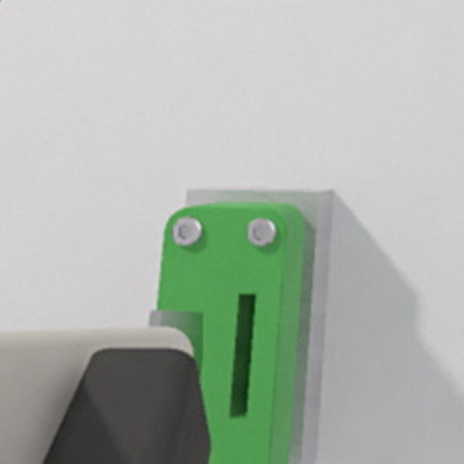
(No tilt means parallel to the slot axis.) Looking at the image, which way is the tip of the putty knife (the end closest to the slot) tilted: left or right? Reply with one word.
left

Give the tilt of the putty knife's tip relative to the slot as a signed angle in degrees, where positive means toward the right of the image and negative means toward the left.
-4°

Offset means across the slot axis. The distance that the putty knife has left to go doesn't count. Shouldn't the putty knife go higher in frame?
No

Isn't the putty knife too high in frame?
Yes

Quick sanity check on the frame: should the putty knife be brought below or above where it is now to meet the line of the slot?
Below

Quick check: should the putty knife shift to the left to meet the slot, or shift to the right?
It should shift to the right.

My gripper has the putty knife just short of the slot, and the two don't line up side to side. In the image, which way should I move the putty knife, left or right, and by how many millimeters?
Right, 3 mm

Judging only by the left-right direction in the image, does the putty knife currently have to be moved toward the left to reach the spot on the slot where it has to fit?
No

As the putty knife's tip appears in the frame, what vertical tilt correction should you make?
Tip tilted up

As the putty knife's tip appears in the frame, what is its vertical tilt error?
Tip tilted down
